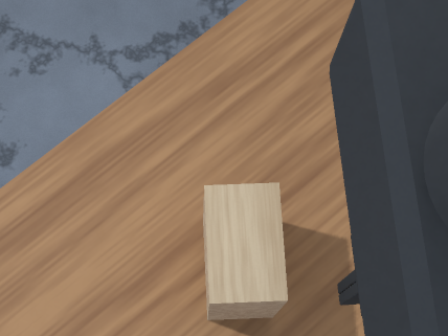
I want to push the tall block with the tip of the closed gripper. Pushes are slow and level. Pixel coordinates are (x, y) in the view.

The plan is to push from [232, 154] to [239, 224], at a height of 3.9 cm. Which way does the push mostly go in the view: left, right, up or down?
down

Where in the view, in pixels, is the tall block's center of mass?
[240, 255]

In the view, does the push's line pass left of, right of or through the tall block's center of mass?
Through it

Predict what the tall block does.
It slides along with almost no turn.
